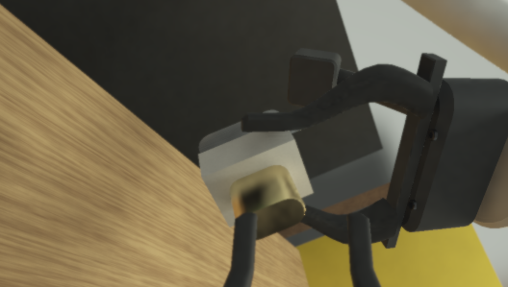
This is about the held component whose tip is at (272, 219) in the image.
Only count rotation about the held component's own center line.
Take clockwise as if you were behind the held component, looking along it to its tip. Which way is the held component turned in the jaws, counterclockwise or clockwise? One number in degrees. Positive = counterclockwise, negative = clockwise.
-23
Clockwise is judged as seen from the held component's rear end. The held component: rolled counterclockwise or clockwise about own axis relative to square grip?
clockwise
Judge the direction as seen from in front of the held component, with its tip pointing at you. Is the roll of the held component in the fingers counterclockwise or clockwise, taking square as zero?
counterclockwise
